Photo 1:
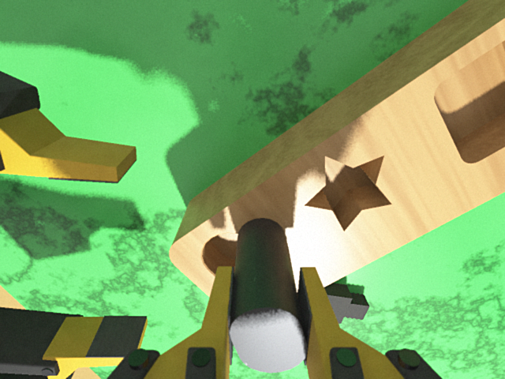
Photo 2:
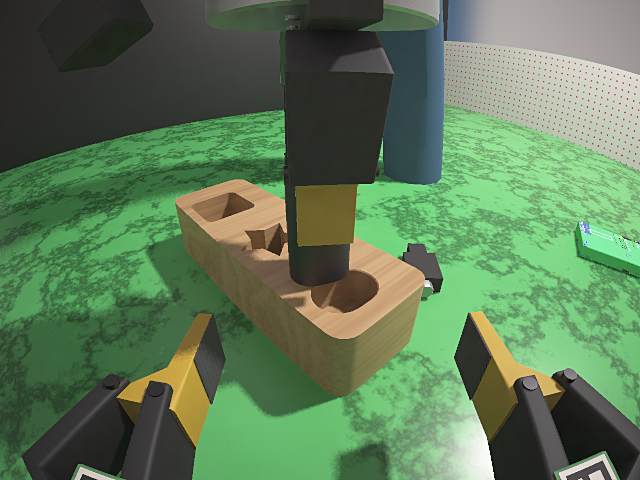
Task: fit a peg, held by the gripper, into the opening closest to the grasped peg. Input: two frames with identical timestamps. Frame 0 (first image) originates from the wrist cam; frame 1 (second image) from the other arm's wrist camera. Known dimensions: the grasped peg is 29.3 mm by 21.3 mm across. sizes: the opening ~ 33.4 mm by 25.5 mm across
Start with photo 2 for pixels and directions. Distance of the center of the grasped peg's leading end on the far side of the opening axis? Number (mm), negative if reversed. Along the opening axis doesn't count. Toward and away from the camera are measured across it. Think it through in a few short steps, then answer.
Photo 2: leading end at (319, 270), opening at (344, 289)
Photo 1: leading end at (263, 245), opening at (234, 262)
Let g be the gap along the axis, d the offset away from photo 2's camera, and s the offset to the right in photo 2
s ≈ -12.2 mm
In photo 2 it looks 8.3 mm out along the axis: 0.77 g + 0.64 d + 0.03 s = 8.3
In photo 1 it looks 12.3 mm across the axis (right is positive): 1.0 d - 0.04 s = 12.3
Solving: g = 1.4 mm, d = 11.8 mm
Answer: 11.8

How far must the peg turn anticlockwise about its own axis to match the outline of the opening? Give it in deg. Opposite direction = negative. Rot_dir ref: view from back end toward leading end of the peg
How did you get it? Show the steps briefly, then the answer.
Across its leading end, its midline runs from (291, 277) to (346, 264)
Matched to the opening, that would run from (296, 283) to (340, 259)
So it's rolled about 21° clockwise
Answer: 21

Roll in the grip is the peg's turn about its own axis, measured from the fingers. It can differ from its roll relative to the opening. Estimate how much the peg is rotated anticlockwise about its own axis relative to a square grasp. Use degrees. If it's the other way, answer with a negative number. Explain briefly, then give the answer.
Across its leading end, its midline runs from (291, 277) to (346, 264)
Square in the fingers, that would run from (289, 272) to (348, 269)
So it's rolled about 16° anticlockwise
Answer: 16
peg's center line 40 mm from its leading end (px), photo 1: (268, 320)
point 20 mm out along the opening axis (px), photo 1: (232, 294)
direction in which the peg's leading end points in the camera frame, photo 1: [0.00, -0.43, 0.90]
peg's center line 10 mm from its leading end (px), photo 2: (319, 253)
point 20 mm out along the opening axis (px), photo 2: (346, 253)
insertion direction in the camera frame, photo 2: [-0.01, 0.86, 0.50]
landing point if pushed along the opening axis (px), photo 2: (319, 273)
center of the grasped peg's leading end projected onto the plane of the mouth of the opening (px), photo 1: (263, 243)
